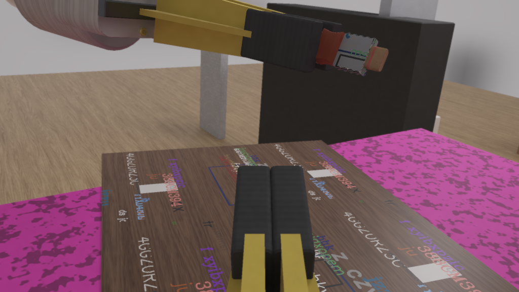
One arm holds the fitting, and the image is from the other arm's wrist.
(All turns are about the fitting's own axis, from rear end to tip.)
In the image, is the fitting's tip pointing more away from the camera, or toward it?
Toward
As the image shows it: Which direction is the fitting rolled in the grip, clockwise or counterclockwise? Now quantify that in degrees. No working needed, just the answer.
20° clockwise
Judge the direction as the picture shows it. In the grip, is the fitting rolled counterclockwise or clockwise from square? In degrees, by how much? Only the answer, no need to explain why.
20° clockwise
